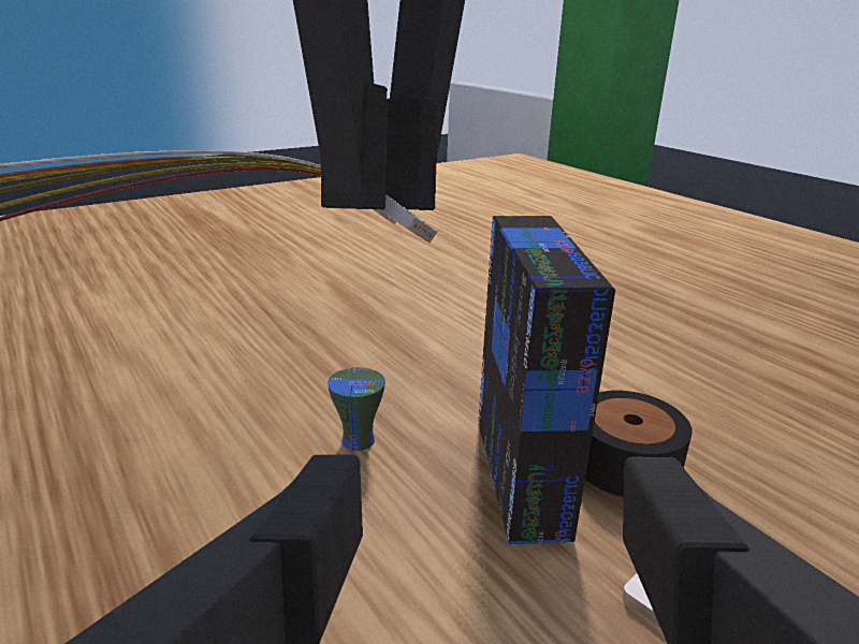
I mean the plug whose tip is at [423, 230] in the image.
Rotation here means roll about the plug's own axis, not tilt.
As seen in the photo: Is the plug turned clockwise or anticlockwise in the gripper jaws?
Clockwise
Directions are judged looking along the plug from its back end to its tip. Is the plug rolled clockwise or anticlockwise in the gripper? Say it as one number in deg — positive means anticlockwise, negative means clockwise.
19.5
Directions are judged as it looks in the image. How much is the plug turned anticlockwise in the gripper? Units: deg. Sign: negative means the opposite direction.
-19.5
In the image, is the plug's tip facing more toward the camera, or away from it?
Toward
